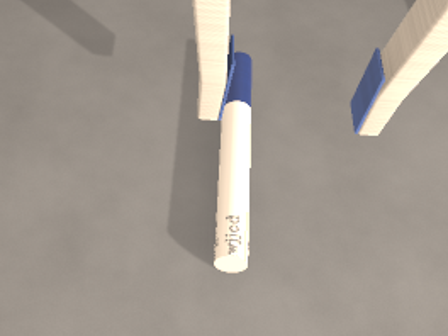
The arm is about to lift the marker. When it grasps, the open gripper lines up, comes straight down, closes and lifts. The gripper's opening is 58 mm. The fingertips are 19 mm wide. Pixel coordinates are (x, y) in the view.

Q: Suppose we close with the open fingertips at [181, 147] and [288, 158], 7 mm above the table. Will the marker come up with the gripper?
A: Yes.
